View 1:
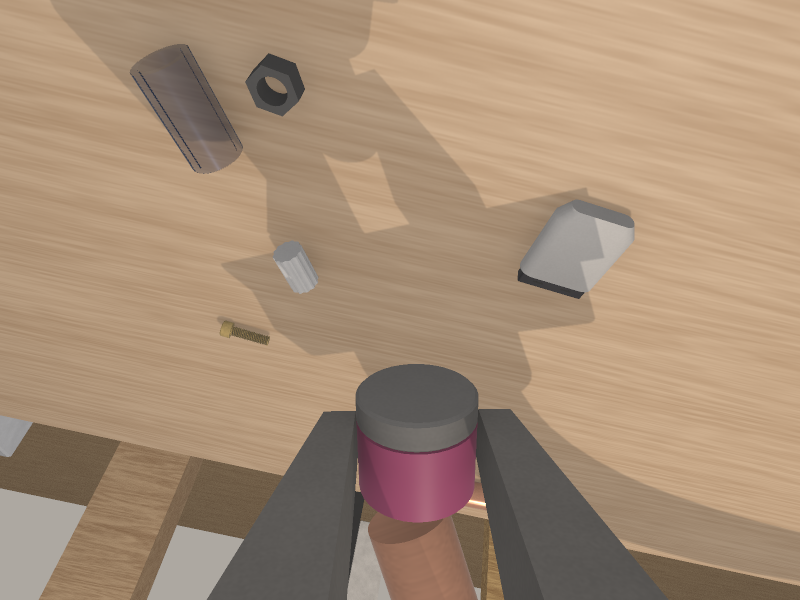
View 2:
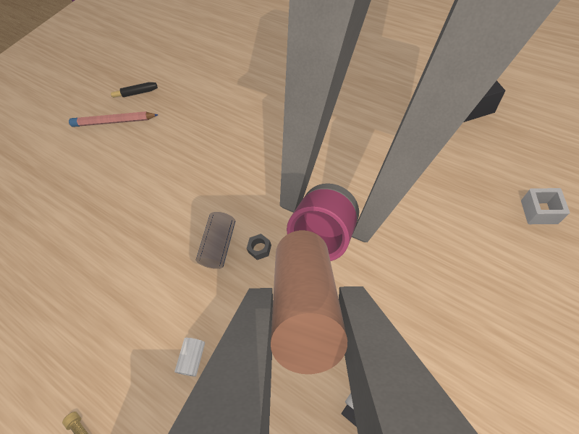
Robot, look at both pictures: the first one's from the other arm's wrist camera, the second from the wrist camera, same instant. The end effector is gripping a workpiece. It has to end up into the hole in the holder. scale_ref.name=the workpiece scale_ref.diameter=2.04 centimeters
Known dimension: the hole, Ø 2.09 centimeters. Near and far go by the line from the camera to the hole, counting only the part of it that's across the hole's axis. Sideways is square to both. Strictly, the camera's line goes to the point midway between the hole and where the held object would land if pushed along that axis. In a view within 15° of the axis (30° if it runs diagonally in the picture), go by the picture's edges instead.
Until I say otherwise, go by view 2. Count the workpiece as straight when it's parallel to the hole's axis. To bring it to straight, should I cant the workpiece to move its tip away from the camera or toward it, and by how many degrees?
Tip toward the camera, 14.5°

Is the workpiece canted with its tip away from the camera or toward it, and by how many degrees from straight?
Tip away from the camera, 14.5°

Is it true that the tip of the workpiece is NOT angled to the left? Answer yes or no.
no

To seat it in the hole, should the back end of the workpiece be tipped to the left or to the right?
left

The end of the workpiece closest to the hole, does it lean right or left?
It leans left.

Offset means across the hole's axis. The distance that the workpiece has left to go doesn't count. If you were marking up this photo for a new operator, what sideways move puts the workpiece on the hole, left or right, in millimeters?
Right, 1.8 mm

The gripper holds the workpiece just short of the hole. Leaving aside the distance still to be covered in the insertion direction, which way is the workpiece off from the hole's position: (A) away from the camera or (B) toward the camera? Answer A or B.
A

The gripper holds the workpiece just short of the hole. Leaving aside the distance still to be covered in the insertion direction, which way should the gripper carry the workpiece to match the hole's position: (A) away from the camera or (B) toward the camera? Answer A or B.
B

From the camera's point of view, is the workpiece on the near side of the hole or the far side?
The far side.
